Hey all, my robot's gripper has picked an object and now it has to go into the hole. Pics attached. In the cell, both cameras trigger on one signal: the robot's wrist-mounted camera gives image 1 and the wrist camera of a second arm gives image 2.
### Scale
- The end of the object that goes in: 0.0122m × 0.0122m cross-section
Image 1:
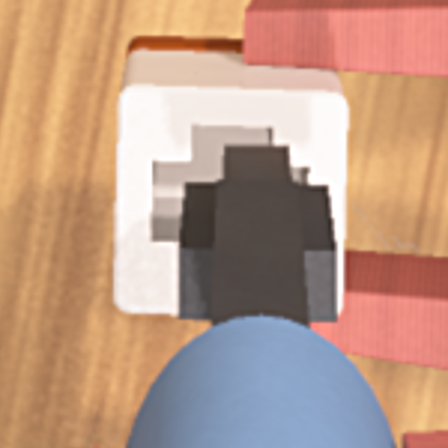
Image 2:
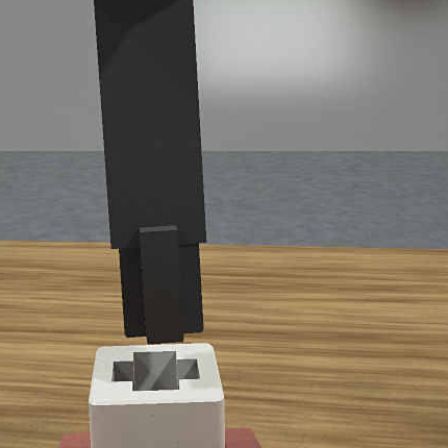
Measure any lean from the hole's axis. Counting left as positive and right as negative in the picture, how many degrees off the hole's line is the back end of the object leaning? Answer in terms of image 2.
1.7°
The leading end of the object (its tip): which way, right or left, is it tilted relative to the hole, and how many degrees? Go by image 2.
Right, 1.7°
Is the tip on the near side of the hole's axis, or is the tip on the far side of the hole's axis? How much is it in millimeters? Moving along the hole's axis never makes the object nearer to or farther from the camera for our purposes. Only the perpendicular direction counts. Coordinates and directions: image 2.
near side, 2.1 mm
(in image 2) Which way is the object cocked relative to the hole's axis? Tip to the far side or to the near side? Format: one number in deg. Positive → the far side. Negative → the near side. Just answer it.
-1.2
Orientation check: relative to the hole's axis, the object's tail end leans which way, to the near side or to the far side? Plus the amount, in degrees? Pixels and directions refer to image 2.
far side, 1.2°
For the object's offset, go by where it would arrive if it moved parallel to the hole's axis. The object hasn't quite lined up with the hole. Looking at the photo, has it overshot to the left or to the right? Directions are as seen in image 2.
It has overshot to the right.
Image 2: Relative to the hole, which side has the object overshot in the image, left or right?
Right
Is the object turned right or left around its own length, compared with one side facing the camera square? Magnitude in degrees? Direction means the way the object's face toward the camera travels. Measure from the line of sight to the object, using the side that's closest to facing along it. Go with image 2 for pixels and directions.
right, 1.7°
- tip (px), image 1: (256, 213)
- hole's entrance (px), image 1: (230, 203)
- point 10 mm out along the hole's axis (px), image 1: (232, 238)
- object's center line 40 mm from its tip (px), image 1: (259, 409)
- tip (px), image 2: (163, 328)
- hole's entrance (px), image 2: (155, 369)
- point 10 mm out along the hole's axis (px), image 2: (153, 310)
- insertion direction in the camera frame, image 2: [0.03, 0.99, 0.13]
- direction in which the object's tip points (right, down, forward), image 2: [0.06, 0.99, 0.10]
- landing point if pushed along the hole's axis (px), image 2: (165, 375)
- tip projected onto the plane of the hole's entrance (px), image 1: (254, 188)
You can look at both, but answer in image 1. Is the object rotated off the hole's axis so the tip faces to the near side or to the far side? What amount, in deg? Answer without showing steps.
near side, 1.6°
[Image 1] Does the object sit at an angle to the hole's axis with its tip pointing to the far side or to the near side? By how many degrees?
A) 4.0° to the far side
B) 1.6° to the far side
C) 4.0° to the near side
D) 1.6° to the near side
D
